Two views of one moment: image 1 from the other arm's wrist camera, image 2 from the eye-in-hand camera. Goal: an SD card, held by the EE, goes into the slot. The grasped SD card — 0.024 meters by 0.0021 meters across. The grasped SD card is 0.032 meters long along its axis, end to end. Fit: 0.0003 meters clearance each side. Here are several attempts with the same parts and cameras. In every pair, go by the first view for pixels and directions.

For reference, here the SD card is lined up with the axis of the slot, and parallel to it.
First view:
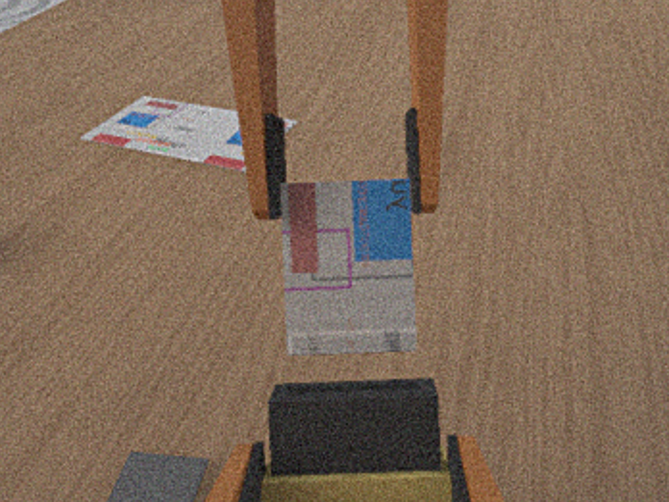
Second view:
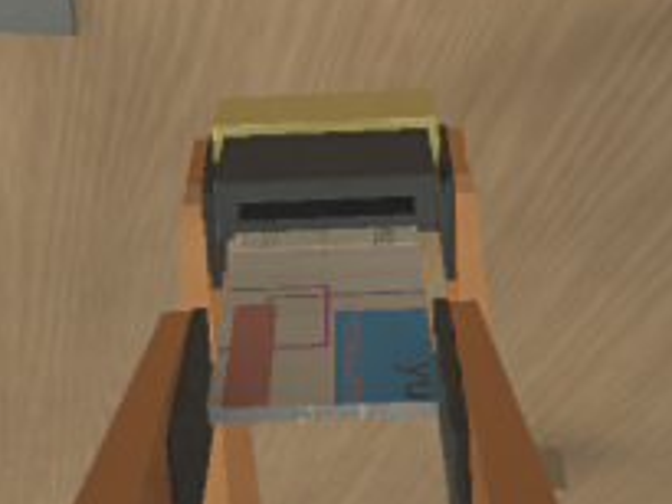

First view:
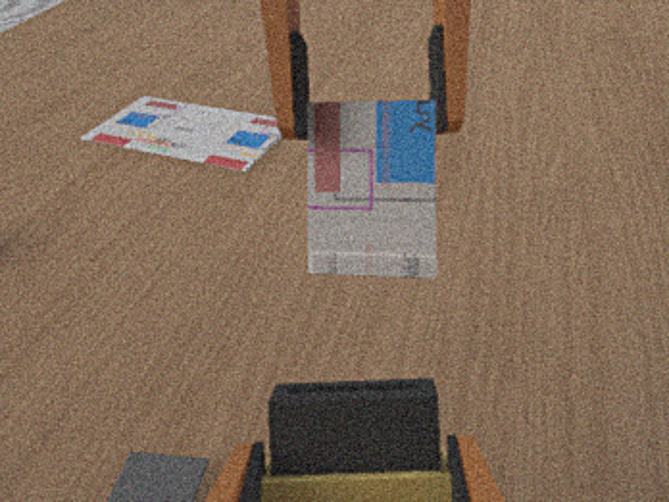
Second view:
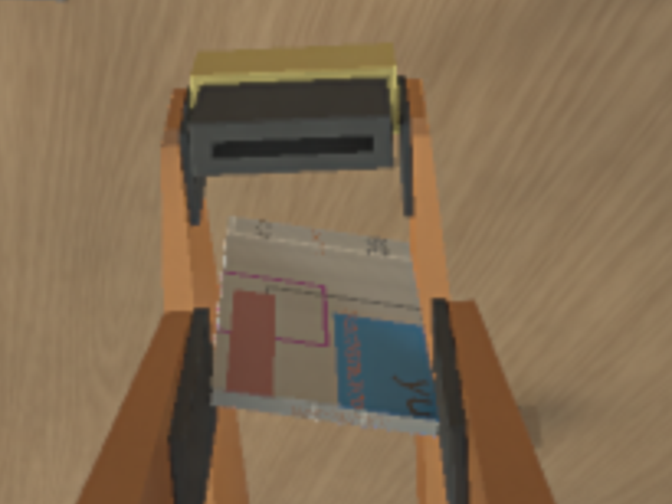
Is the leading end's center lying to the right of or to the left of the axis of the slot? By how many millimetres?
4.1 mm right
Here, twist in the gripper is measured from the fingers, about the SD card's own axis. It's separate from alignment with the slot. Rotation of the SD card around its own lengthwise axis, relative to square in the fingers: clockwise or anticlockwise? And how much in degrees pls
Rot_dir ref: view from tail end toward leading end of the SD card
13° clockwise
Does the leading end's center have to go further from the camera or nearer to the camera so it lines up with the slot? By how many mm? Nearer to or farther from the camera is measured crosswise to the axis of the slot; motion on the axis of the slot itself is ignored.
1.6 mm further
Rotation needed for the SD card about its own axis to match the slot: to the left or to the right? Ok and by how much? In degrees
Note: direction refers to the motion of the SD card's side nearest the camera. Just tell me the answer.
13° right
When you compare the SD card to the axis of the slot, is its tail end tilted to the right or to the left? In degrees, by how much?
2° right

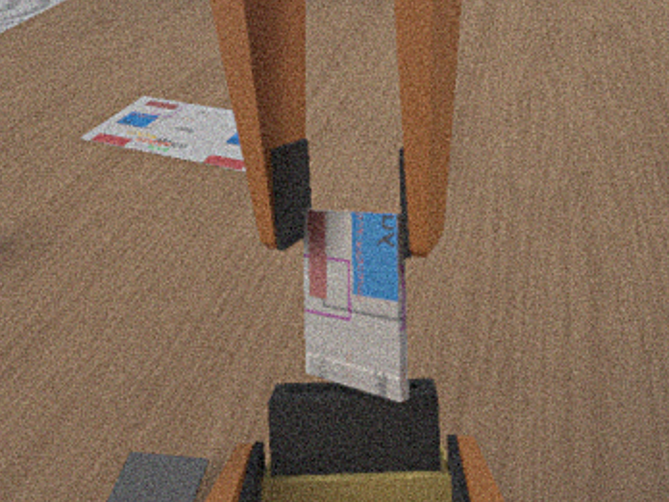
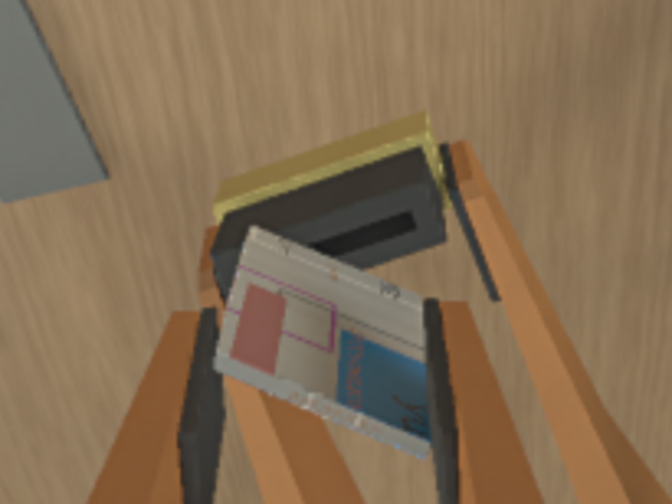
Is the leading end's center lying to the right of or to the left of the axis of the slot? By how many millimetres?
0.1 mm right
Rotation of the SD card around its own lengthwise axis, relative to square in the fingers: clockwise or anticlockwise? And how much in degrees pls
24° clockwise
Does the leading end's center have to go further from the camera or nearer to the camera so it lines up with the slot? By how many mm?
2.0 mm further
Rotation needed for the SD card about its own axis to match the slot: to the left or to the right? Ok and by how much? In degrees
42° right
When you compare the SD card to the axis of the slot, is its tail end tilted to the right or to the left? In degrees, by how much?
1° right

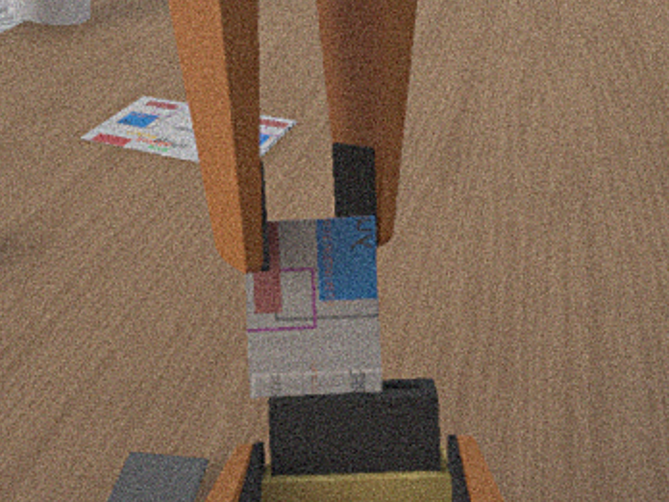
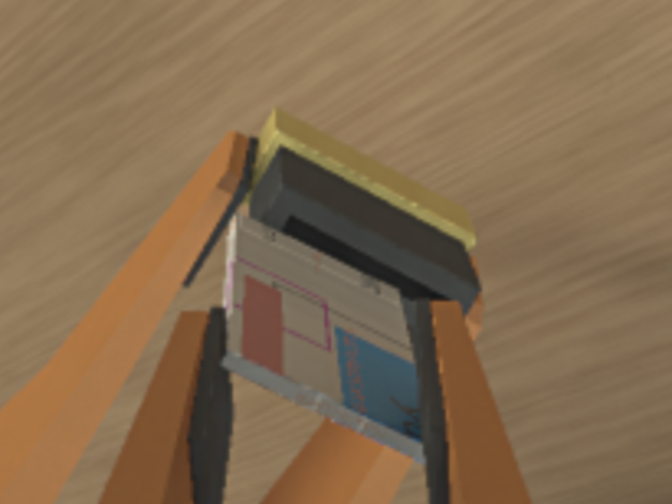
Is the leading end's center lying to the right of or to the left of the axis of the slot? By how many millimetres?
6.9 mm left
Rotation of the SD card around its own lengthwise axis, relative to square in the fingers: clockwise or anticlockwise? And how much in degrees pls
31° clockwise
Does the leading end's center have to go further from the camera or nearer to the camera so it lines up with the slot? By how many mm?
1.7 mm further
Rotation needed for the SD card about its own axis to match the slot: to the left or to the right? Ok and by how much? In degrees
2° left
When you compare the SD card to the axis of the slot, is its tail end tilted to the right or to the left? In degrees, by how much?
0°

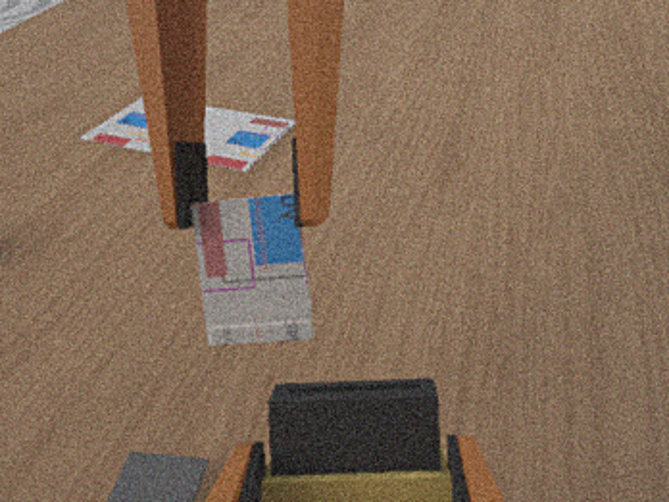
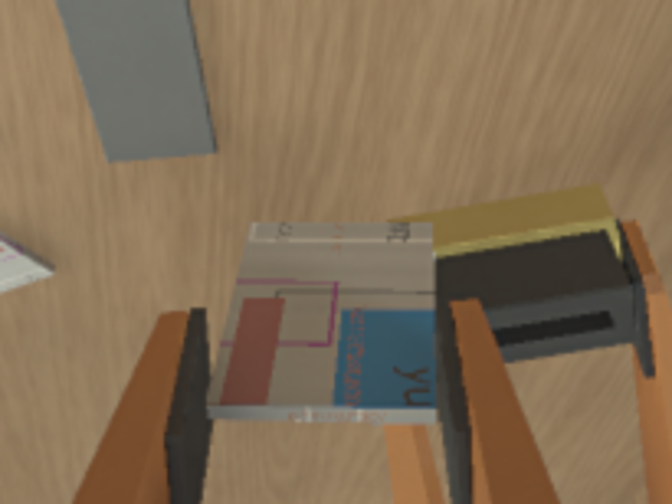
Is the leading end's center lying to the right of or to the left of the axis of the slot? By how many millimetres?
18.2 mm left
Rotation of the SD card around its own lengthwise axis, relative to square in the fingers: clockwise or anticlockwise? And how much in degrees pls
0°
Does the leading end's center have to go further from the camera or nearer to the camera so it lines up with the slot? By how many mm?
24.3 mm nearer
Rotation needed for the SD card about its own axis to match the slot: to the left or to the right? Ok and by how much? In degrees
8° right
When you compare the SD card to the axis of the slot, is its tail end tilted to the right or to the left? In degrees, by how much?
4° left

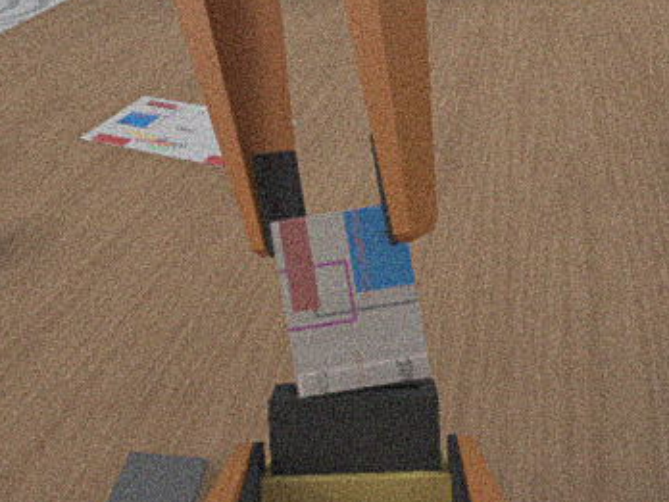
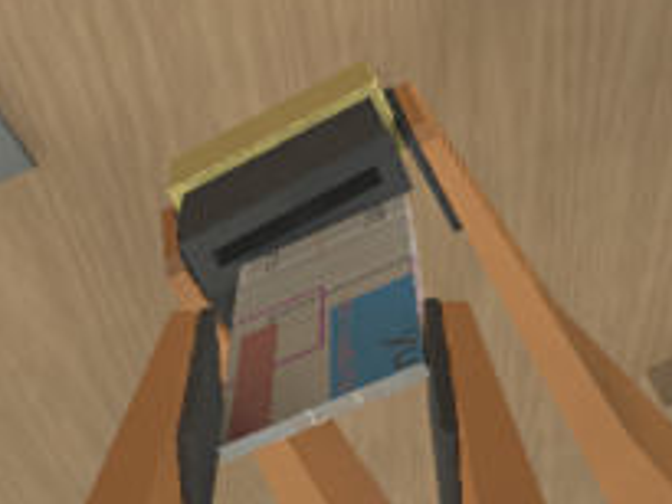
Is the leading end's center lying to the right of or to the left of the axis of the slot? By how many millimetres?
2.2 mm right
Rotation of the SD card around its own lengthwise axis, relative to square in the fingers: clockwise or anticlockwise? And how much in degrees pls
23° anticlockwise
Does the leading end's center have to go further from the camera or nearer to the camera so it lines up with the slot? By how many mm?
3.5 mm further
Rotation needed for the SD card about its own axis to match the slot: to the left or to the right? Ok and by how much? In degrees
1° right
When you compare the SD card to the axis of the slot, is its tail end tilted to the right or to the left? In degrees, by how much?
7° left
